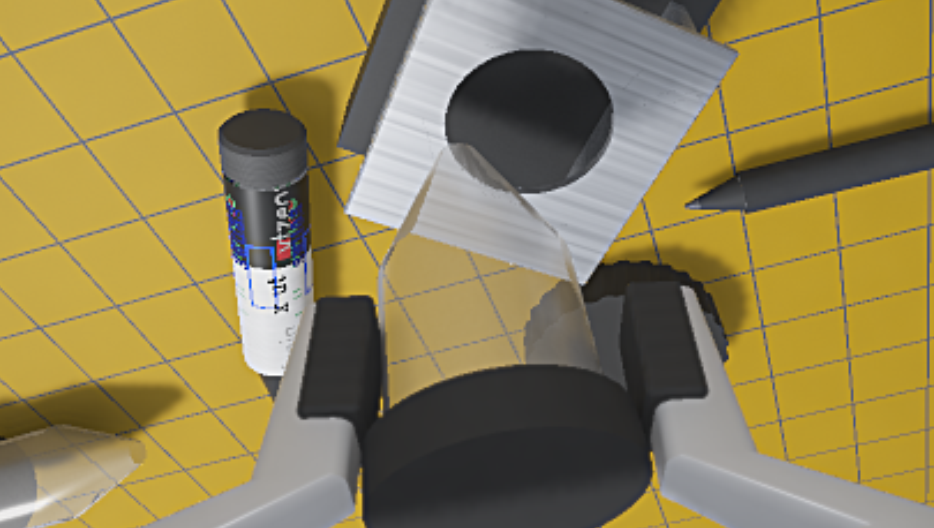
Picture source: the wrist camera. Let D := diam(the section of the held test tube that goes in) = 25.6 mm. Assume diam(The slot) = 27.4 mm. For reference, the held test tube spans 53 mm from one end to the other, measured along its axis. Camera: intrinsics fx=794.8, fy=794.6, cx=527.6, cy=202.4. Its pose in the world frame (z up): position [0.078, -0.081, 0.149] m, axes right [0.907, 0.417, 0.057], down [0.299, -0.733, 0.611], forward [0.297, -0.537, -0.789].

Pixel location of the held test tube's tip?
[457, 159]

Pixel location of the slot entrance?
[530, 126]

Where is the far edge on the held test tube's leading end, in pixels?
[458, 174]

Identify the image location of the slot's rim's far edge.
[530, 194]

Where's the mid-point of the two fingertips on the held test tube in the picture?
[501, 319]

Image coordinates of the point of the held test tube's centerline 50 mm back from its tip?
[506, 472]

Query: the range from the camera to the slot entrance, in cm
12.9 cm

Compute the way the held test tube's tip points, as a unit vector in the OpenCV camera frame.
[-0.17, -0.71, 0.68]

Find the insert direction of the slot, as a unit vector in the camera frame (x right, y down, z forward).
[-0.06, -0.61, 0.79]

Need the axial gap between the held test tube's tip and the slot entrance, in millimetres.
9.4 mm

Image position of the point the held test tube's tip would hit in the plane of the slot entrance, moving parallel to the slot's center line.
[458, 126]

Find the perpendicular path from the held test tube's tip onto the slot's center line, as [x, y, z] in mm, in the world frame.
[10.6, 4.4, 0.0]

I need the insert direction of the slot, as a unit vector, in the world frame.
[0.00, 0.00, -1.00]

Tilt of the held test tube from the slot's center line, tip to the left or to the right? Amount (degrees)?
Left, 6.2°

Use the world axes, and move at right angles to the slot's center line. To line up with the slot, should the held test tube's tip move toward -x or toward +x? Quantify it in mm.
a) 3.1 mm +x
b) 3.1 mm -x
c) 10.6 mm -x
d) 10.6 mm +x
d

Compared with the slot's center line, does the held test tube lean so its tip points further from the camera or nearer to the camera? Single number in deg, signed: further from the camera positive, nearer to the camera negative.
-8.6

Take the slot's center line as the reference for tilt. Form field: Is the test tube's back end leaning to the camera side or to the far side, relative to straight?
The back end leans 8.6° to the far side.

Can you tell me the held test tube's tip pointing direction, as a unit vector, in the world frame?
[-0.16, 0.09, -0.98]

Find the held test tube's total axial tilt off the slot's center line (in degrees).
10.6°
